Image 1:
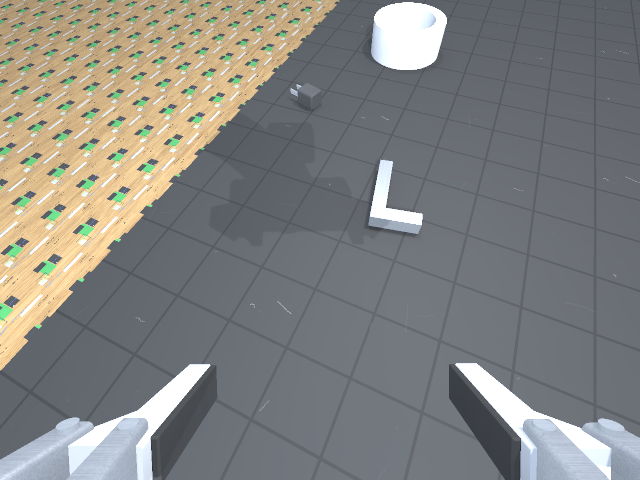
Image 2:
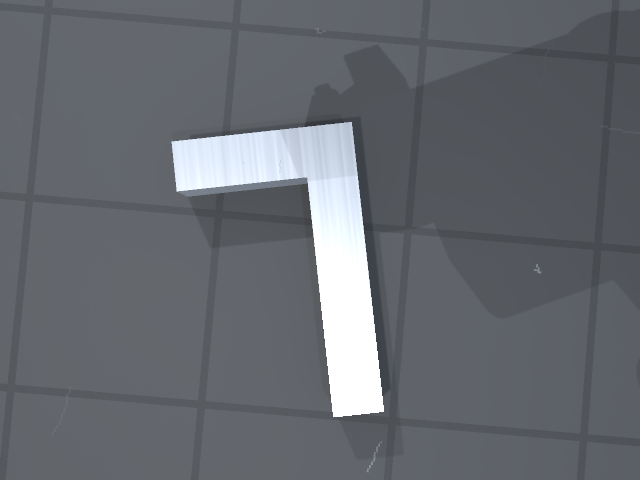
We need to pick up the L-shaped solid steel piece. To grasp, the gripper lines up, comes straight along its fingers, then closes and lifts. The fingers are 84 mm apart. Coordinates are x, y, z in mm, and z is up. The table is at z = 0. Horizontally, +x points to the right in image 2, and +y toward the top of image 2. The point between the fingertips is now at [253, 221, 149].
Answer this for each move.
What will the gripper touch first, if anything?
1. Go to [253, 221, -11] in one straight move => The table
